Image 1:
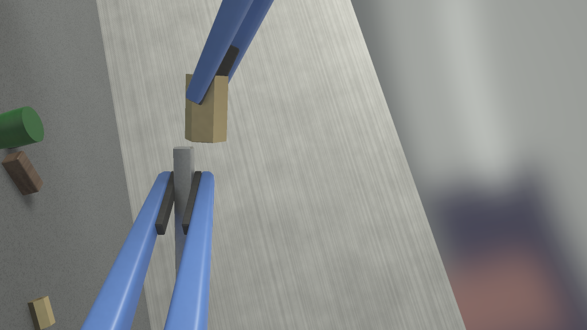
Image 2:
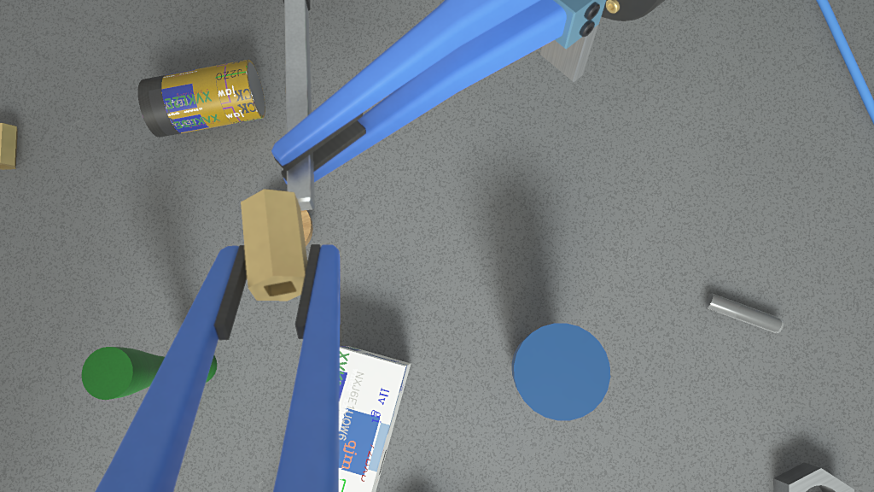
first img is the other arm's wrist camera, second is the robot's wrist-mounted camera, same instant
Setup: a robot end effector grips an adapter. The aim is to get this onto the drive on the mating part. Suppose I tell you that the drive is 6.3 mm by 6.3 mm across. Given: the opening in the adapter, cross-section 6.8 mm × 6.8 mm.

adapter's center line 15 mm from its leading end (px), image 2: (276, 255)
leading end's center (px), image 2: (271, 204)
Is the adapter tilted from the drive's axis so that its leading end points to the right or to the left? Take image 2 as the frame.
left
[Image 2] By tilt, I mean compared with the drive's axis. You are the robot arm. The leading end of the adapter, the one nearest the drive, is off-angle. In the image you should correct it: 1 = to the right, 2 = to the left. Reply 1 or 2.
1
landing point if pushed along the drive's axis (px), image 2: (271, 196)
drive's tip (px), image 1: (183, 146)
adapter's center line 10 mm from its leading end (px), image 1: (206, 113)
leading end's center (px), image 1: (205, 140)
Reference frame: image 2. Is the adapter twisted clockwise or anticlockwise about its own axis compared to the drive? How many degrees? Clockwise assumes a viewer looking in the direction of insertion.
0.0°
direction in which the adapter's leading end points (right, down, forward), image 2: [-0.20, -0.87, 0.44]
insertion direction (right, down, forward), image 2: [-0.10, -0.91, 0.40]
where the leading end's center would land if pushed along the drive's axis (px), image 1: (205, 145)
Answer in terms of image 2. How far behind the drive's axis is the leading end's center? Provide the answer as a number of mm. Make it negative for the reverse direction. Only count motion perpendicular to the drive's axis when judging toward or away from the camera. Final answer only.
-5.2
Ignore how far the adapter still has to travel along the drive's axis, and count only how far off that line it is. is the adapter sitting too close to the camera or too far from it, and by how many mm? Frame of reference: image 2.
too close to the camera, 5.2 mm
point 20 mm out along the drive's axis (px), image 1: (182, 90)
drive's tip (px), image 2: (301, 206)
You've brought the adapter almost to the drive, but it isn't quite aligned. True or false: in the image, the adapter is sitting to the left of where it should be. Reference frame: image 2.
True
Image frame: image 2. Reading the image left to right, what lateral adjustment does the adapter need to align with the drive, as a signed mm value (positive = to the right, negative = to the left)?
+7.7 mm
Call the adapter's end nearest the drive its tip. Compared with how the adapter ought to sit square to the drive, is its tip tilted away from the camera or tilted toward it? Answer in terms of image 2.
Away from the camera
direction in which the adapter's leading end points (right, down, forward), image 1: [-0.06, 0.98, 0.18]
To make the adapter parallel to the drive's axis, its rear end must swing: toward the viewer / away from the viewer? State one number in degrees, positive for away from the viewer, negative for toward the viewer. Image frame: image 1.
+6.3
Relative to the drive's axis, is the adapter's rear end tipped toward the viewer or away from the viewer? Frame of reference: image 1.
toward
